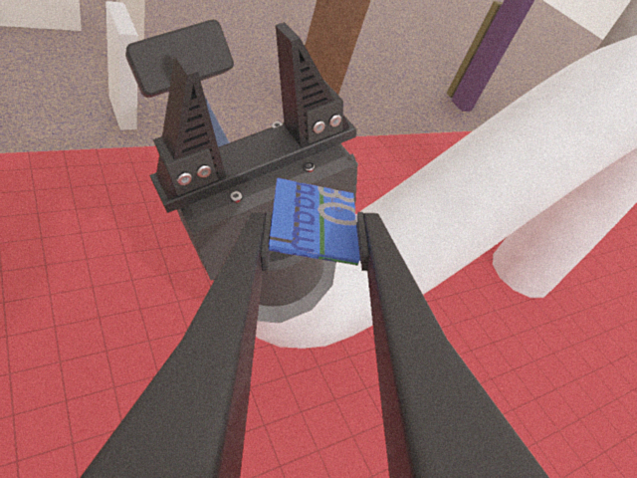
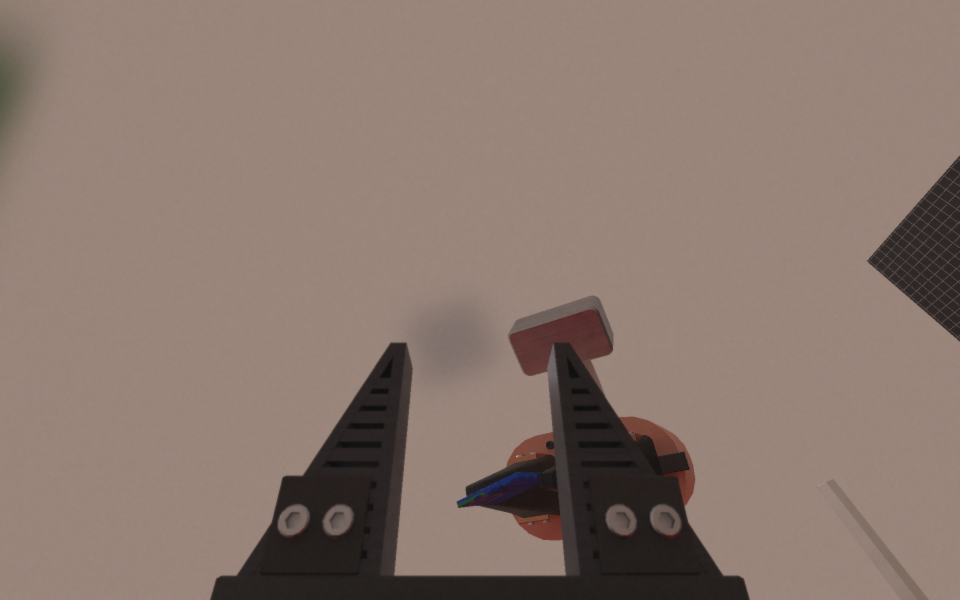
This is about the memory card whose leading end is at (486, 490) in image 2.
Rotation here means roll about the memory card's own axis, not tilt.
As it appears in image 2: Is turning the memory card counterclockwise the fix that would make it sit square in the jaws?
No
